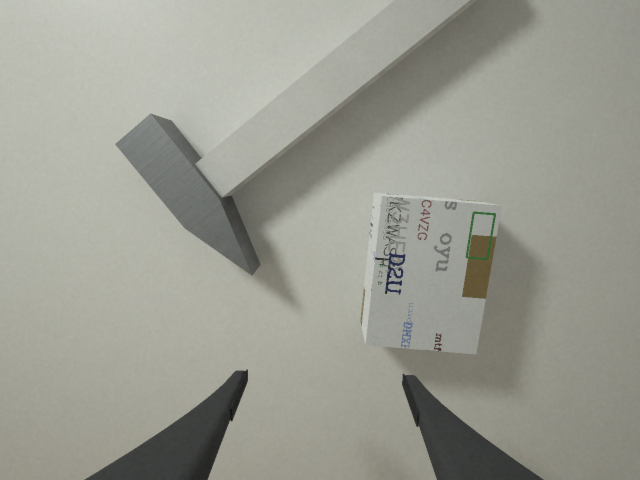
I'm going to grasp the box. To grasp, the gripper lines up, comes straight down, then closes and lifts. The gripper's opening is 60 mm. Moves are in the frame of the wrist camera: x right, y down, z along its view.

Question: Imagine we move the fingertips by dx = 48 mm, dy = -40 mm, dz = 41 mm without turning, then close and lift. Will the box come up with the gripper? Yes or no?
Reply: Yes

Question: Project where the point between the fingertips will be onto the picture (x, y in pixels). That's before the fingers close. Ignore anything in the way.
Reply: (418, 267)

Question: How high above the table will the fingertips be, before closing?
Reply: 5 mm

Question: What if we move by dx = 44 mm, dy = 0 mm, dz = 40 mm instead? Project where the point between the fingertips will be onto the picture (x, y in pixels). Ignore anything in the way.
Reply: (412, 346)

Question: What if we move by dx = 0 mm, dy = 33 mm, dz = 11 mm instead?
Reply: (324, 444)
